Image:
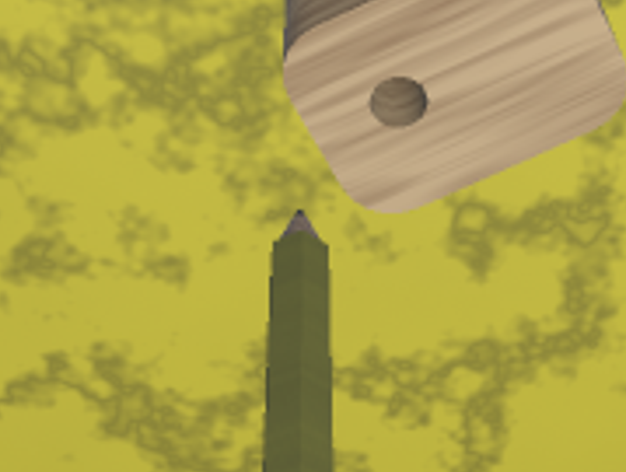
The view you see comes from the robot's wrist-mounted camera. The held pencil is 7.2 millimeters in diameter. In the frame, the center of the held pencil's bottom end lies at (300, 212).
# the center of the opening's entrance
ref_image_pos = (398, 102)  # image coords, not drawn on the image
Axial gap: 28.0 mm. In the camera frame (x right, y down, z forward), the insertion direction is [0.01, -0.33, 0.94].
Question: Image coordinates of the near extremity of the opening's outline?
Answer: (397, 76)
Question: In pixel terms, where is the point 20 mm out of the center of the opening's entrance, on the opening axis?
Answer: (407, 180)
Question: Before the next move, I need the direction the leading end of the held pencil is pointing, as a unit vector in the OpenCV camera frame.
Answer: [0.01, -0.33, 0.94]
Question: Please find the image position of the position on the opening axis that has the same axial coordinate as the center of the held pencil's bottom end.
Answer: (411, 216)
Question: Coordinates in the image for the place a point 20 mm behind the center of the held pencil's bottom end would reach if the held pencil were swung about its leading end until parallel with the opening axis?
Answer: (299, 313)
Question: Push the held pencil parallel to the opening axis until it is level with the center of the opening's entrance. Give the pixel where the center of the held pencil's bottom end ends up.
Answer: (301, 98)
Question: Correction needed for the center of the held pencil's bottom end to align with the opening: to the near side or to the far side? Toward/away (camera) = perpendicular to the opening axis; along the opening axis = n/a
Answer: far side
